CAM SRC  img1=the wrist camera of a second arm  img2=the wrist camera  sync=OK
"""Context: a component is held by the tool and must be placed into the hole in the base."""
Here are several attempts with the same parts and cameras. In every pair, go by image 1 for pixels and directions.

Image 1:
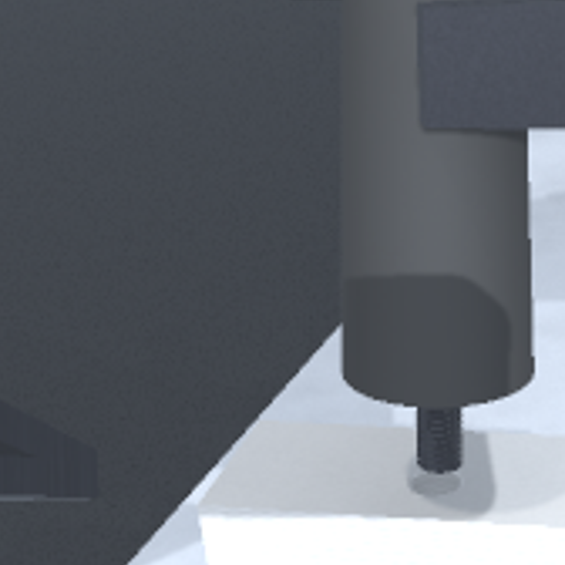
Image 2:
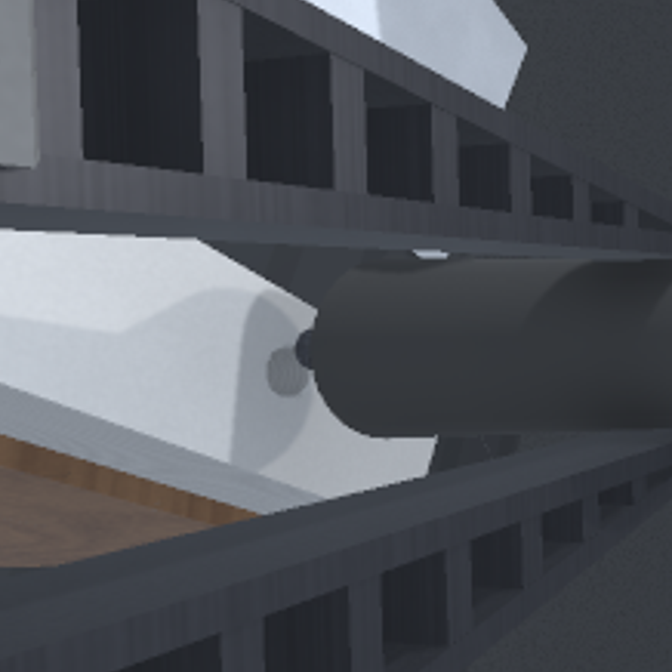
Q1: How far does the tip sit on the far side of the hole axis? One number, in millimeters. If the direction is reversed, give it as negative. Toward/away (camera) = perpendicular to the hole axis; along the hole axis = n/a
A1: -3

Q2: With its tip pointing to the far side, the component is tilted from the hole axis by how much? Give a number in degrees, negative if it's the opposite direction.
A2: -3

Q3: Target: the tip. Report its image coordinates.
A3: (440, 464)

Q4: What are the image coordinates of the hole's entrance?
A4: (435, 481)

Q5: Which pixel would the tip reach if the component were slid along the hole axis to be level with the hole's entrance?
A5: (442, 491)

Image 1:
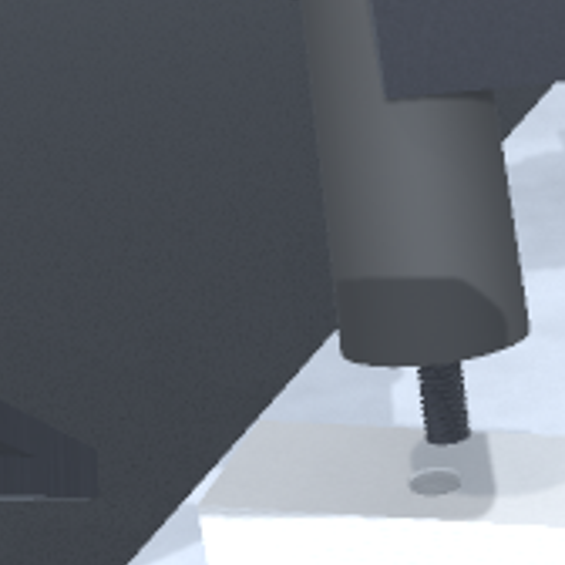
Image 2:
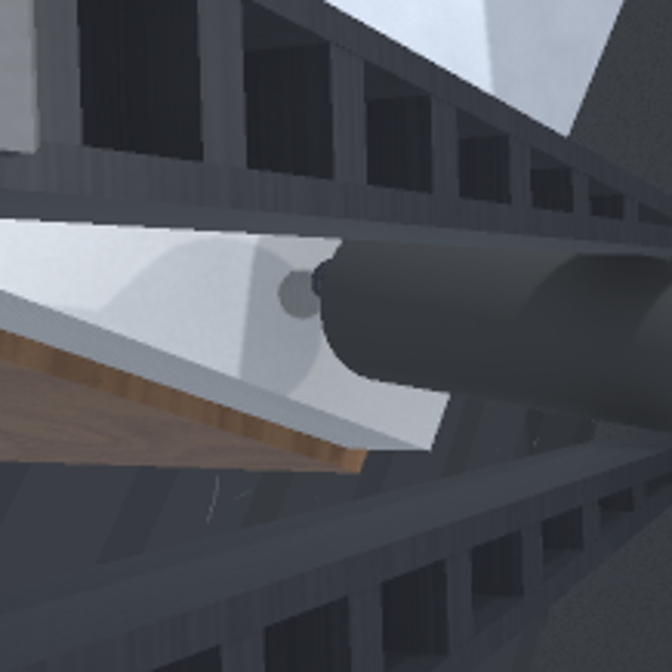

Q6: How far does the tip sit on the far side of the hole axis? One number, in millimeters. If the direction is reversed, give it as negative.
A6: -2

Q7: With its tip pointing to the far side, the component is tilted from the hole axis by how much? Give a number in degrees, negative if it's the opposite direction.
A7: -10

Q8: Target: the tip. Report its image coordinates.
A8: (448, 438)

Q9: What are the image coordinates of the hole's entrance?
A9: (435, 481)

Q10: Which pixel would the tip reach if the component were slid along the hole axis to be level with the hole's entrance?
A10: (452, 485)

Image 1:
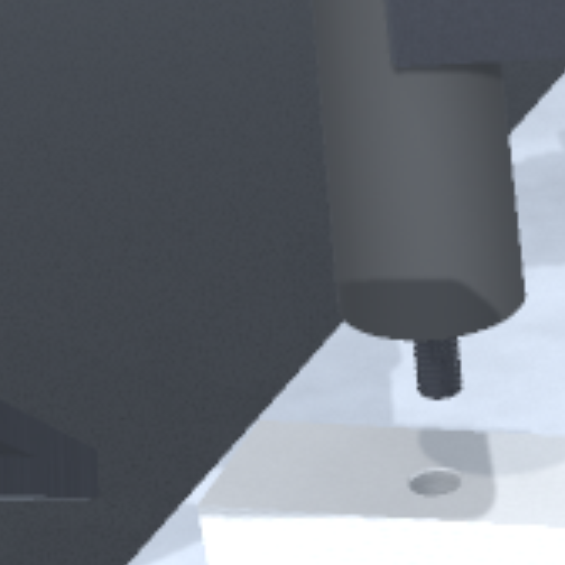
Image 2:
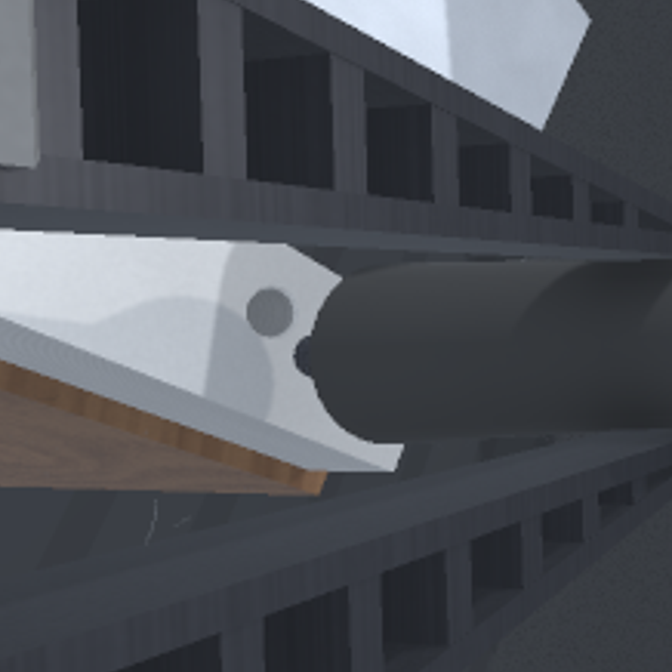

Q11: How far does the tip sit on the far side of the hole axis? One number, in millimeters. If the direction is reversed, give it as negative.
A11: 6

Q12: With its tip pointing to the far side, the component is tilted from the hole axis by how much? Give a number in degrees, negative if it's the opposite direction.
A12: 1

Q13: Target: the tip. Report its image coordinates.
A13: (440, 389)

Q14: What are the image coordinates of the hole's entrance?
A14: (435, 481)

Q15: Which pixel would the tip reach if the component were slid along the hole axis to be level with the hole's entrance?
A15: (446, 456)
